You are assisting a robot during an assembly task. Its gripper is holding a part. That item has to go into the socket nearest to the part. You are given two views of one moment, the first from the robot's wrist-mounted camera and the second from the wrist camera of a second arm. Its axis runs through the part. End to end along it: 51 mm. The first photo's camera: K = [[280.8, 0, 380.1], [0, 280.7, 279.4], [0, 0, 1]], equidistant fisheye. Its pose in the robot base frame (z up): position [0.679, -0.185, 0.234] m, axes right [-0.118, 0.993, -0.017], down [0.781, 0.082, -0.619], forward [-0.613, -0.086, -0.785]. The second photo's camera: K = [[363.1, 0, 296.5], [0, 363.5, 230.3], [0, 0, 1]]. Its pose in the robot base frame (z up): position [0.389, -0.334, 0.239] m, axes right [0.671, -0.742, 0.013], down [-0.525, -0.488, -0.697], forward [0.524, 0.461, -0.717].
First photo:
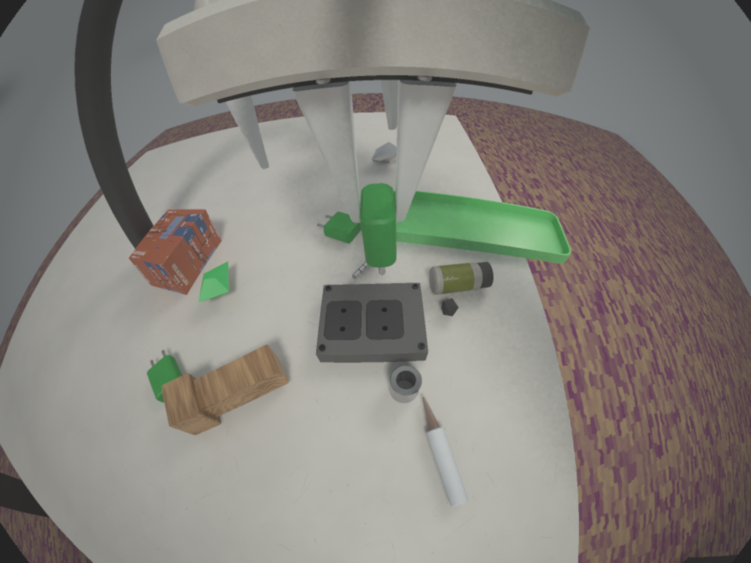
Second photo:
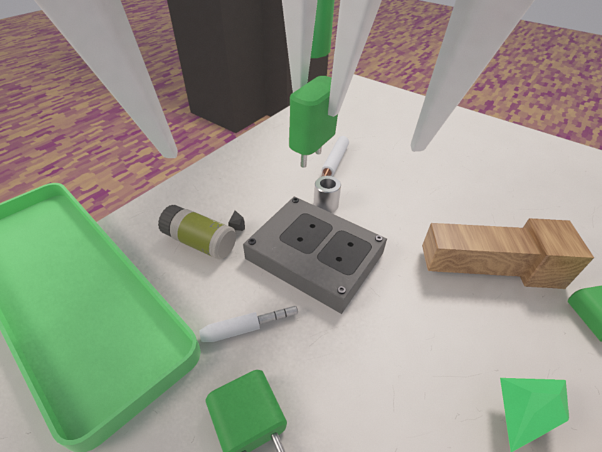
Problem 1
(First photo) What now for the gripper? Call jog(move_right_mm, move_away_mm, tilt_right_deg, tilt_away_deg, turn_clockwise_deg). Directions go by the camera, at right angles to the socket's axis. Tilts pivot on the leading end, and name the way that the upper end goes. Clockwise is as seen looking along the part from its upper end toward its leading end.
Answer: jog(1.4, -0.6, 2, 0, 0)
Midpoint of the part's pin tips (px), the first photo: (381, 262)
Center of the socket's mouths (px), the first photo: (384, 318)
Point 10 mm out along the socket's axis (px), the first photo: (384, 313)
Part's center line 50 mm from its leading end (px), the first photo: (377, 201)
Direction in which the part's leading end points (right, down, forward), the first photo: [0.05, 0.62, 0.78]
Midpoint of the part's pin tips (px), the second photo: (311, 159)
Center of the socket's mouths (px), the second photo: (306, 232)
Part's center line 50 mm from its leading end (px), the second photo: (316, 89)
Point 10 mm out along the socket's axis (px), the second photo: (306, 224)
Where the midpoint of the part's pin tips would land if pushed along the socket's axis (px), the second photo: (307, 233)
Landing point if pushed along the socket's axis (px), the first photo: (383, 318)
